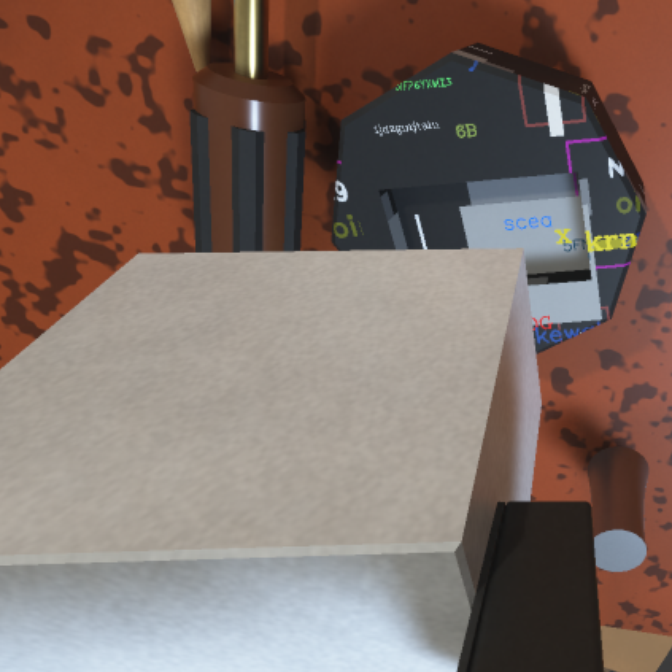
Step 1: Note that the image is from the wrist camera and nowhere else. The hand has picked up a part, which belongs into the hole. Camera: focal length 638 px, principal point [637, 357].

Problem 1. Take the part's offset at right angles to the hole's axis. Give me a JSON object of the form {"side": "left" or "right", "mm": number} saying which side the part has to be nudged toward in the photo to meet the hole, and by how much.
{"side": "right", "mm": 0.9}

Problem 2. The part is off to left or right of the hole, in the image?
Left

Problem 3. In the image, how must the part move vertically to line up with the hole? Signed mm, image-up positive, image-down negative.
-14.5 mm

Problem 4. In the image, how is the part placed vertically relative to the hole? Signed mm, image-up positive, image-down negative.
+14.5 mm

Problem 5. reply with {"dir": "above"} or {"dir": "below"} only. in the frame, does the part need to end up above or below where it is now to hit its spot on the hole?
{"dir": "below"}

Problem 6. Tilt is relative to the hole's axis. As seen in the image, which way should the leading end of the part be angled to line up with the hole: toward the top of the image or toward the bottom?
bottom

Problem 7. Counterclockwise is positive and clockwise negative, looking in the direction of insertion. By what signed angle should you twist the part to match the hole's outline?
+5°
